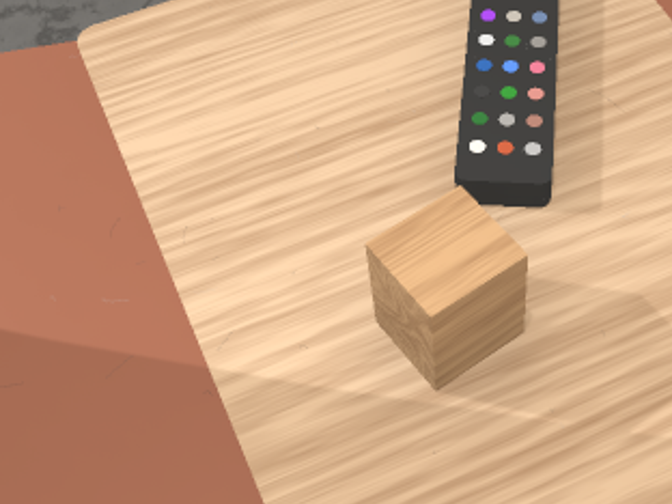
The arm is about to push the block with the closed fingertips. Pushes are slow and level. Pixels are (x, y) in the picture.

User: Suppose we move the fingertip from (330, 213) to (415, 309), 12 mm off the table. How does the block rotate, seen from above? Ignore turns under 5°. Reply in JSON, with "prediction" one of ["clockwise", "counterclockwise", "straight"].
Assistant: {"prediction": "counterclockwise"}
